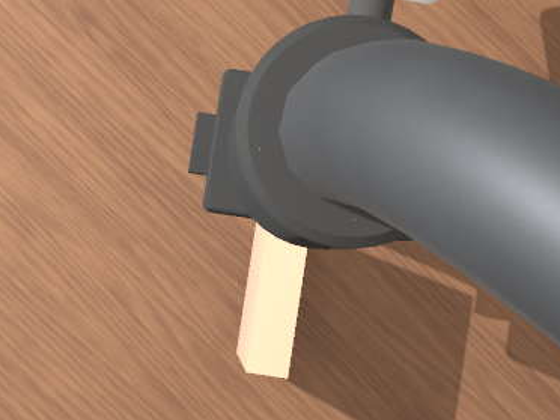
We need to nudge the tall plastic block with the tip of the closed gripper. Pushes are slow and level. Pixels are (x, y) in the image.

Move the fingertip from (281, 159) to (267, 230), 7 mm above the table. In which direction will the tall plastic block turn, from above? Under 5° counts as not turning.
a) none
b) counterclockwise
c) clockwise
a
